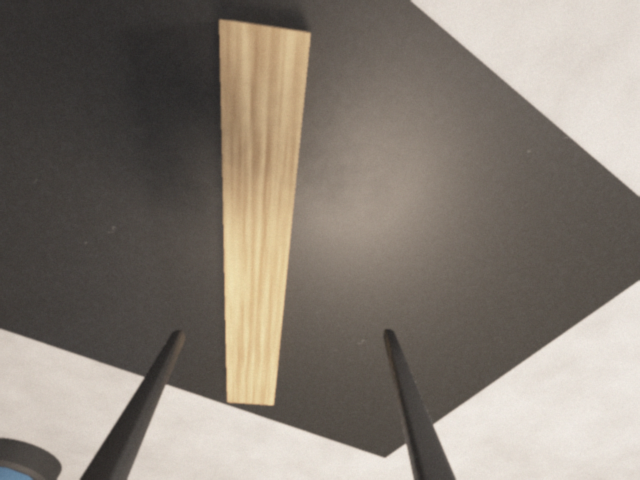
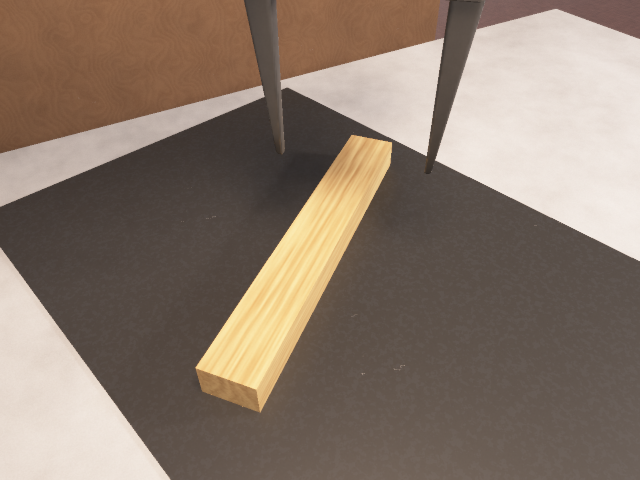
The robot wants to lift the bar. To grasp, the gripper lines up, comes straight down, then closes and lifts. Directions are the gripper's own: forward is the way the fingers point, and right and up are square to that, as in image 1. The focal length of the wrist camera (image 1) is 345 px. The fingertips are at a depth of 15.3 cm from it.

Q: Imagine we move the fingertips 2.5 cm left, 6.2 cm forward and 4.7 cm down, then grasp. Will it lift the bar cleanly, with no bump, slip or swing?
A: Yes.

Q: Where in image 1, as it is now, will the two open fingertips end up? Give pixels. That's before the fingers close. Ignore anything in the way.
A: (191, 312) and (323, 312)

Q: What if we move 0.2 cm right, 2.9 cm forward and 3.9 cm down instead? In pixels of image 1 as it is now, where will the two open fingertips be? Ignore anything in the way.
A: (217, 342) and (371, 341)

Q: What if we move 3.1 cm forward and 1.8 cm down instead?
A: (209, 314) and (370, 313)

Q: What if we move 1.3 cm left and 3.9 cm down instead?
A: (173, 389) and (349, 388)

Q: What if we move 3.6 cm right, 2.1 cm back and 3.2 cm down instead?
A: (267, 420) and (465, 419)

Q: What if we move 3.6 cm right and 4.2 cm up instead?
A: (257, 254) and (489, 254)

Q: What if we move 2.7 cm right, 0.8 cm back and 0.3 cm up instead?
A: (242, 342) and (451, 341)

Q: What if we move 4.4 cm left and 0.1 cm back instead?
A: (81, 335) and (283, 334)
